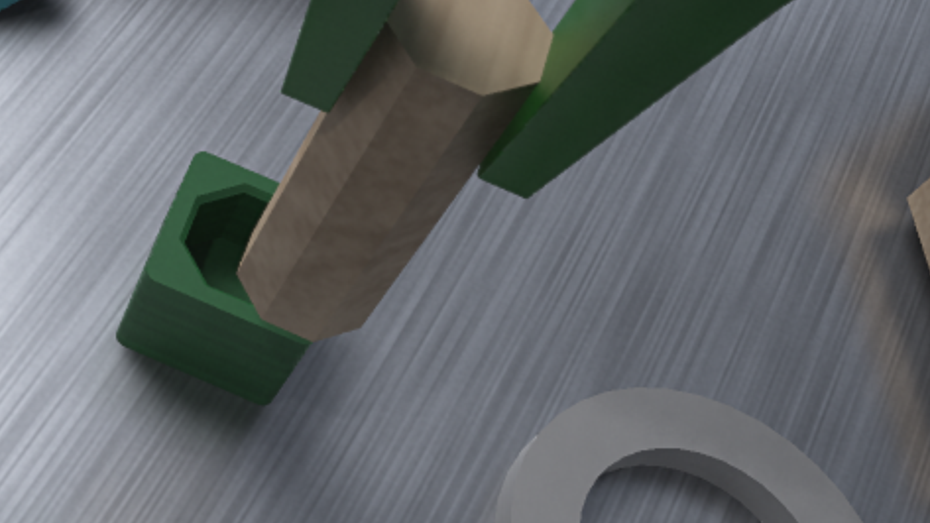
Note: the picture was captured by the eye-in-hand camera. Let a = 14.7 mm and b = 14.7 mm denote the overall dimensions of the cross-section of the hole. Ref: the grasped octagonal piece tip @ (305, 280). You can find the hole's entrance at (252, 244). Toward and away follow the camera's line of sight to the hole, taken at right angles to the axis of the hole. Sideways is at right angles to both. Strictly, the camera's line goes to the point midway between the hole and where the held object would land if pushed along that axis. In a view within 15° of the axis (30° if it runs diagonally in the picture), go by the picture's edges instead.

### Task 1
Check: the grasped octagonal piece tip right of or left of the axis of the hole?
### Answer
Right
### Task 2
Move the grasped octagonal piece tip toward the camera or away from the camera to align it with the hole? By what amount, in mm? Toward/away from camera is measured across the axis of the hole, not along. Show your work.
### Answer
Lower end at (305, 280), hole at (252, 244)
Gap along the axis ≈ 10.7 mm
Pushed straight in, it lands at (273, 330)
Its miss has a component of 64.0 px toward the camera
Scale that way ≈ 6.99 px/mm
Offset = 64.0 / 6.99 = 9.2 mm
Final answer: 9.2 mm away
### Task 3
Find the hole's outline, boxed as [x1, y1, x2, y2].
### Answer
[188, 190, 316, 301]
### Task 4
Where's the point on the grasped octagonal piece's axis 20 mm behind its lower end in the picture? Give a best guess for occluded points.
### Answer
(376, 169)
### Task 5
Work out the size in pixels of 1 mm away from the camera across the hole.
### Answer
6.8
